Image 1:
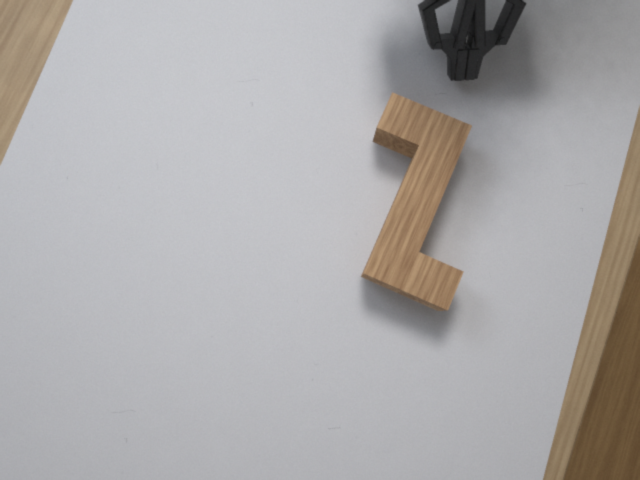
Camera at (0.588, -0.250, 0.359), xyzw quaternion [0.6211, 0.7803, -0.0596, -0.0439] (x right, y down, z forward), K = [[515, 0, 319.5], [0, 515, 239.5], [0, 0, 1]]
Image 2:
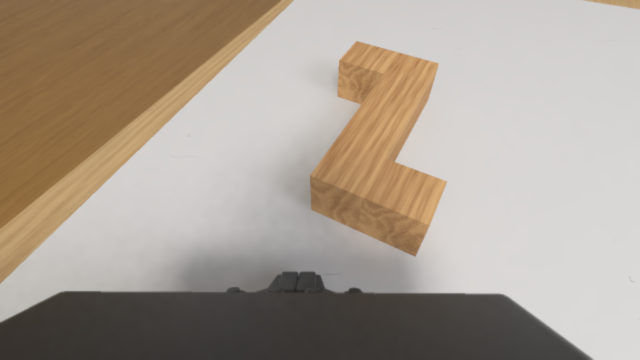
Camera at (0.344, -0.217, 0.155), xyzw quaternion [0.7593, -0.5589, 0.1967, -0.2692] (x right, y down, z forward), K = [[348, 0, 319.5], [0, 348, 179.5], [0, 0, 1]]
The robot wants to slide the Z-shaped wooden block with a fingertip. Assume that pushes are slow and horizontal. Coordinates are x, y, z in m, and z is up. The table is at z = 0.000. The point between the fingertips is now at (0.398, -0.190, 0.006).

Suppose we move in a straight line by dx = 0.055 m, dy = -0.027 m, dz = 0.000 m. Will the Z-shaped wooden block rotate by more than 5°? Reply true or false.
true
